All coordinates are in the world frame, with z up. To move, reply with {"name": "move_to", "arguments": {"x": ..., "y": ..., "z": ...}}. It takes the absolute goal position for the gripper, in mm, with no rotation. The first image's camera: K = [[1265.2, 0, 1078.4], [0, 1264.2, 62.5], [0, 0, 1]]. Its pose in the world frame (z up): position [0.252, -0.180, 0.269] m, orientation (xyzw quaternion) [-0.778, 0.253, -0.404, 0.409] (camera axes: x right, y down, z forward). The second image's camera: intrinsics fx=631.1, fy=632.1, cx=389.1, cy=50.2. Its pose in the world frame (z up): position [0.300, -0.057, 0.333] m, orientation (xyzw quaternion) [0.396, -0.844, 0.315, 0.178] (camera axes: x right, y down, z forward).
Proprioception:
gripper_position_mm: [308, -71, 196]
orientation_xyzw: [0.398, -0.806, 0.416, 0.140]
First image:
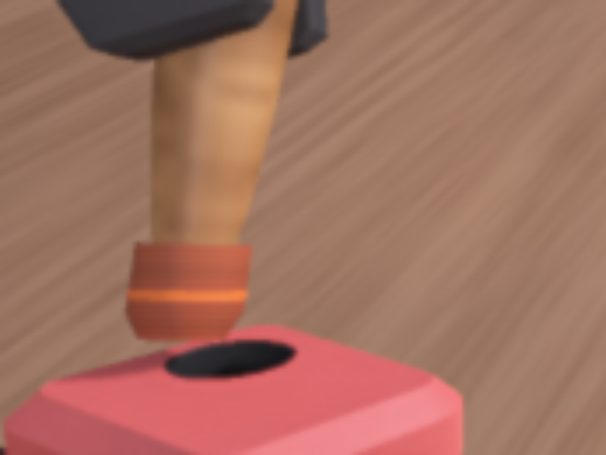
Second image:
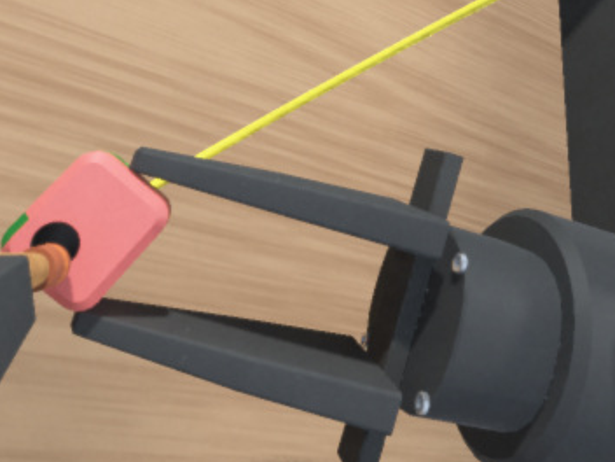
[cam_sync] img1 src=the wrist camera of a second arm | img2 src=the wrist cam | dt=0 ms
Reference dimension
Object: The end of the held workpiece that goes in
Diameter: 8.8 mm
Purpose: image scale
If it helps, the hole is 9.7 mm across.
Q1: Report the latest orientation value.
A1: [0.398, -0.806, 0.416, 0.140]
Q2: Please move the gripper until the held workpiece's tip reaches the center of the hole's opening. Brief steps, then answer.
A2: Now at [308, -71, 196]
Move by [3, -2, -1]
x: 308 + 3 = 311
y: -71 - 2 = -73
z: 196 - 1 = 195
So: {"name": "move_to", "arguments": {"x": 311, "y": -73, "z": 195}}
